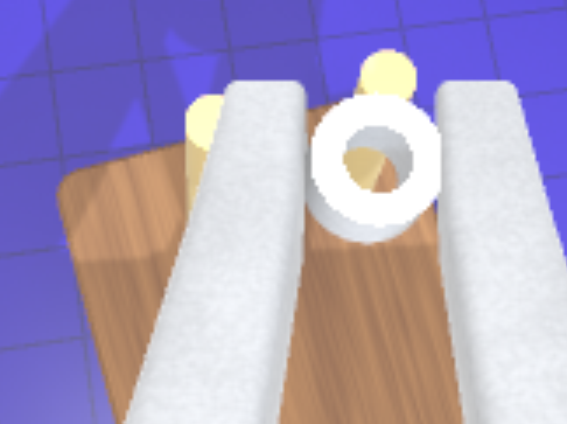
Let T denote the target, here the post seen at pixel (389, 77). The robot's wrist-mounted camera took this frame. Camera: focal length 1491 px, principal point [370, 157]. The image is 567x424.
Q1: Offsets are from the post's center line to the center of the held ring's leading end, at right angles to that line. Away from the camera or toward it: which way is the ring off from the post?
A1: toward
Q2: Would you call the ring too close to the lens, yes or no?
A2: Yes
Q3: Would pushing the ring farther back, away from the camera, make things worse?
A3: No
